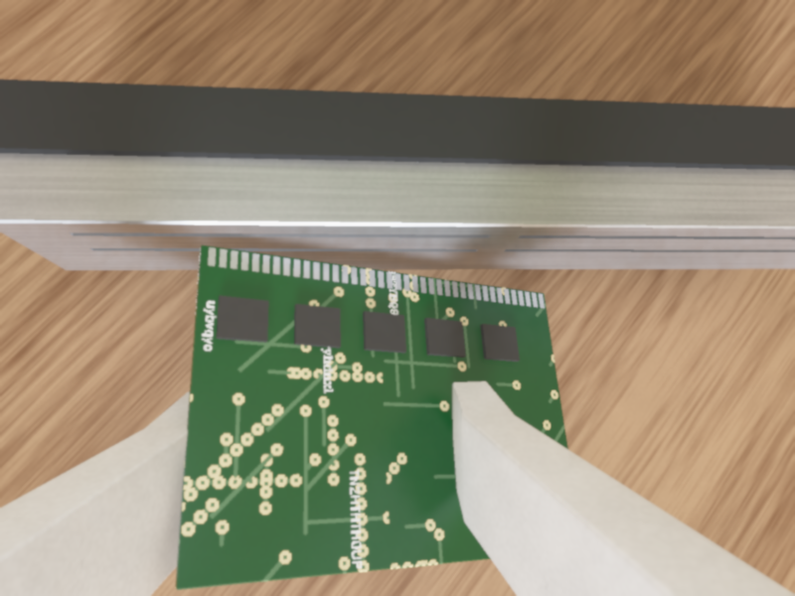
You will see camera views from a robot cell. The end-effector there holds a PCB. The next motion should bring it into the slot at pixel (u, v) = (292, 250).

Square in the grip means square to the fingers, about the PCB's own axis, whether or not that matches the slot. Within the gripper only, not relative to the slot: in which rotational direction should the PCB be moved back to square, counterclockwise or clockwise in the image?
Counterclockwise

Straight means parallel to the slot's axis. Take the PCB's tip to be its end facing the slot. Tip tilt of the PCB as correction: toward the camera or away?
As correction, the tip should be tilted 9° toward the camera.

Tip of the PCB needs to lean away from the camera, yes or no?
No

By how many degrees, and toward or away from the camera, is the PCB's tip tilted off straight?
9 degrees, away from the camera.

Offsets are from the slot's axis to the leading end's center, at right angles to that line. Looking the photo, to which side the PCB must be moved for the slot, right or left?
Left

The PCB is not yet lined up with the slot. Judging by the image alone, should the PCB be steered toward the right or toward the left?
Toward the left

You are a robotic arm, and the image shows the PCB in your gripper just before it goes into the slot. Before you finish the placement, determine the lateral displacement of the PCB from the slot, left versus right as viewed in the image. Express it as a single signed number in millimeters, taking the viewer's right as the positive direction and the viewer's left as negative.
+21.4 mm

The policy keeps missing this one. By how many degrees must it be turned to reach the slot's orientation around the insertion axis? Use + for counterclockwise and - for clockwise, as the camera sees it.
19°

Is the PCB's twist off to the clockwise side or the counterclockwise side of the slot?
clockwise

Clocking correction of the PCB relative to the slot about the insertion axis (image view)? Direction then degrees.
CCW 19 deg

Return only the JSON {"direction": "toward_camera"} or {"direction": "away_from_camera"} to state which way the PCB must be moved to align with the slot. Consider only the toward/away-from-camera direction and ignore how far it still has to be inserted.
{"direction": "toward_camera"}

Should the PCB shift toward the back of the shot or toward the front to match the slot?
Toward the front

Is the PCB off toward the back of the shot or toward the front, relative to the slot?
Toward the back
